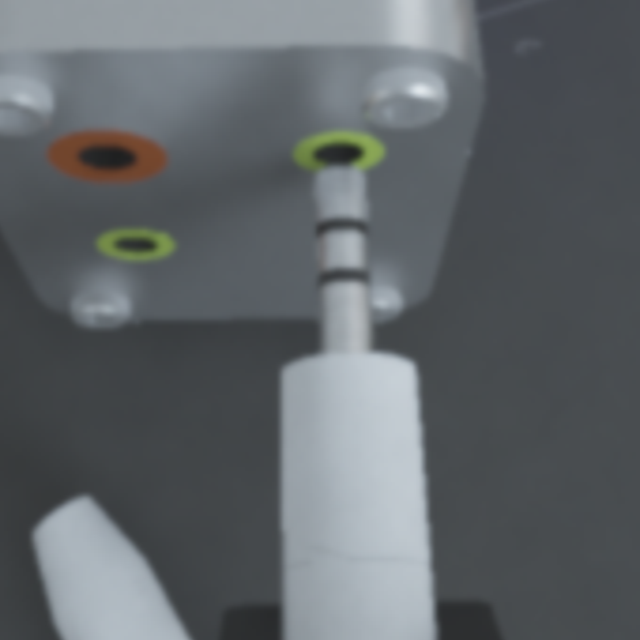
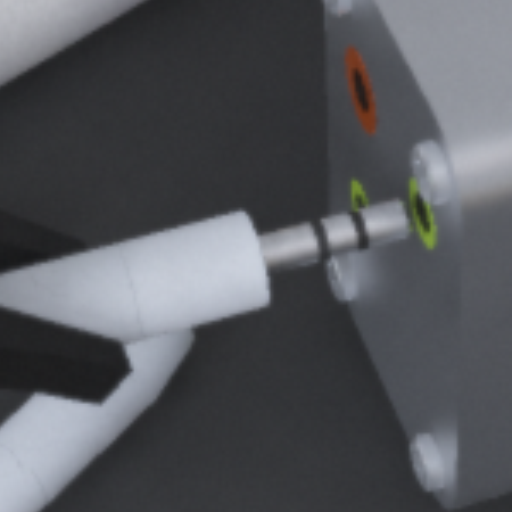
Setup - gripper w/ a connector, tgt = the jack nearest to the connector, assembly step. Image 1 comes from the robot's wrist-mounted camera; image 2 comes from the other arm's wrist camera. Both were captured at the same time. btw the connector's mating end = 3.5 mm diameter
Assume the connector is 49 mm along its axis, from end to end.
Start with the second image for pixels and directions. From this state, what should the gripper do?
It's lined up and straight, so slide it straight in.
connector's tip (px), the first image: [339, 170]
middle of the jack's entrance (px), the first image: [338, 153]
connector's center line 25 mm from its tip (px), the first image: [356, 565]
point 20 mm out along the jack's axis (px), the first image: [351, 449]
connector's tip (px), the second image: [407, 216]
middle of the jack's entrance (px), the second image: [422, 212]
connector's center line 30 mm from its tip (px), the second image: [71, 307]
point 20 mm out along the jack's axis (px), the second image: [202, 272]
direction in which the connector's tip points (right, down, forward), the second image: [0.93, -0.23, 0.30]
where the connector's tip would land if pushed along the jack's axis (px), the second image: [422, 212]
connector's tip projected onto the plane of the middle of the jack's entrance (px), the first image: [338, 152]
